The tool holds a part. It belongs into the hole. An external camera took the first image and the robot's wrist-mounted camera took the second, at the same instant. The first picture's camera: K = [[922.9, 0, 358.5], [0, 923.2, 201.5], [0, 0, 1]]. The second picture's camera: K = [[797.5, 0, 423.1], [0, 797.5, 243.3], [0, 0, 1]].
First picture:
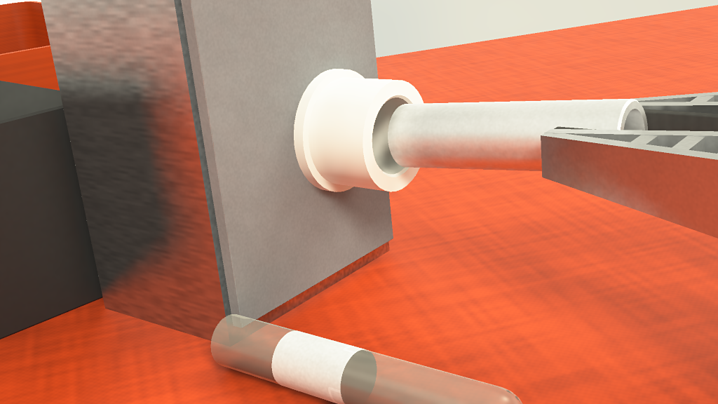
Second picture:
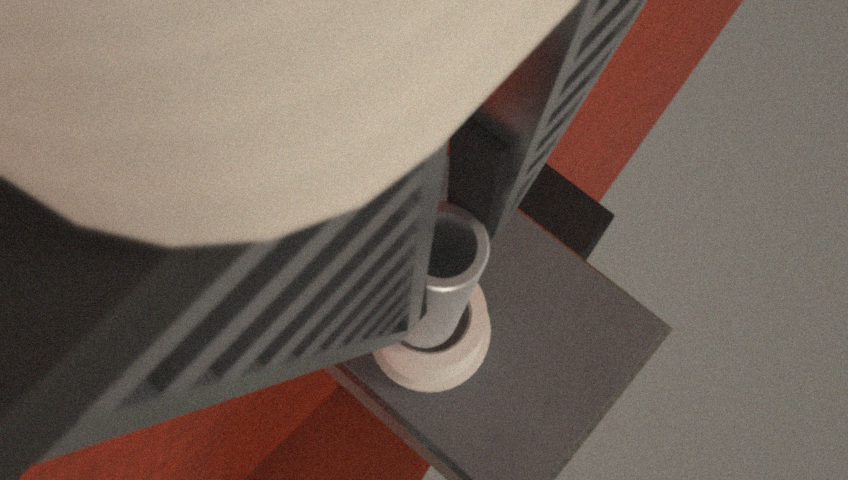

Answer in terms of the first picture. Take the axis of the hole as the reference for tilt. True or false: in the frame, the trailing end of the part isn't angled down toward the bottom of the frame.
True
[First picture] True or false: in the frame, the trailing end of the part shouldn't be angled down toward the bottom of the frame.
False
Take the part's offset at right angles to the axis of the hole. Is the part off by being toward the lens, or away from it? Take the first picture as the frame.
Away from the lens, 1.5 mm.
